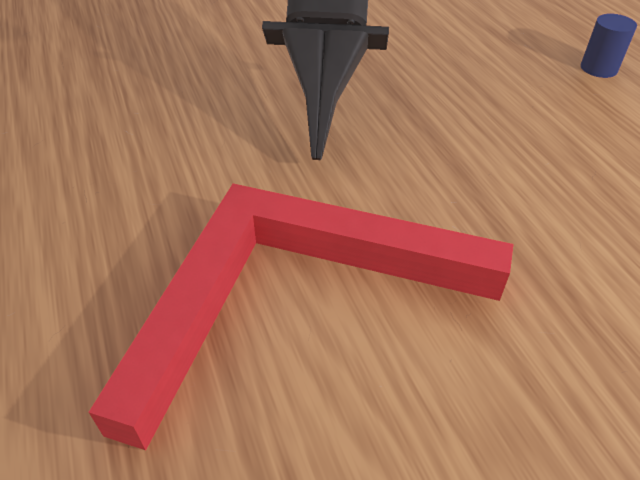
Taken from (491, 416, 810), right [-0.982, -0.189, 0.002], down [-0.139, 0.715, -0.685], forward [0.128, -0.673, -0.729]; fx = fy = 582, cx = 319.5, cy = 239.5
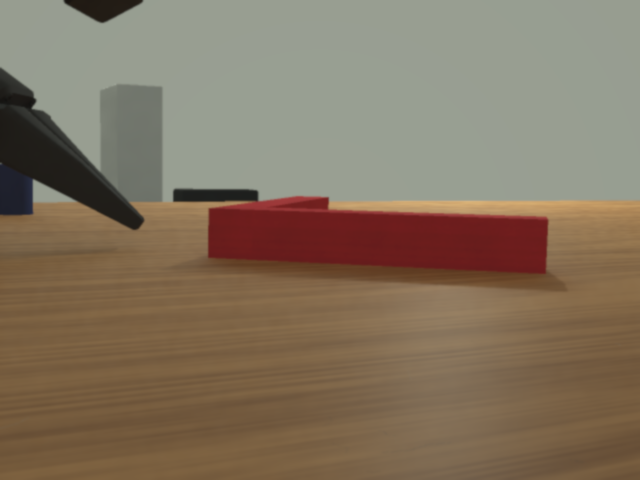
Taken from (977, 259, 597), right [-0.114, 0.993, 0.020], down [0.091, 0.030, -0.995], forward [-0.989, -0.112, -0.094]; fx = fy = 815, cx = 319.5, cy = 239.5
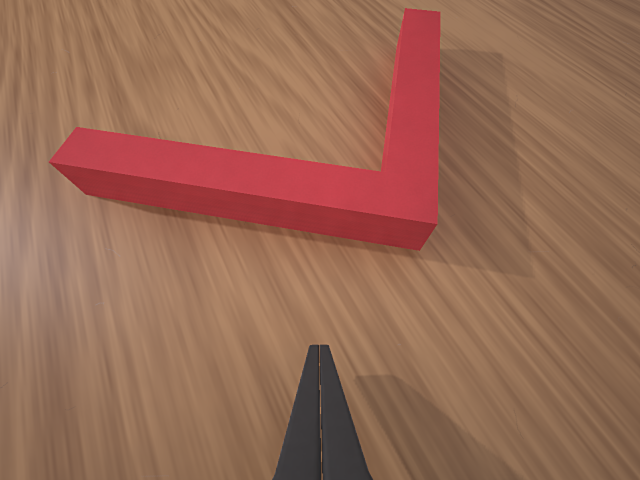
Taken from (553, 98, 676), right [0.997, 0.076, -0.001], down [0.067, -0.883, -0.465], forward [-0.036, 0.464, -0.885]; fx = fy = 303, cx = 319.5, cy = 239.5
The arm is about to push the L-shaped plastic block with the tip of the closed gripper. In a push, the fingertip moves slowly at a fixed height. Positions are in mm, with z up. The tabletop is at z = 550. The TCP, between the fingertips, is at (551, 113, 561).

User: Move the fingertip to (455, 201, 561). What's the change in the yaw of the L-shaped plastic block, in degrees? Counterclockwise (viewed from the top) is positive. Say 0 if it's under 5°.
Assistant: -11
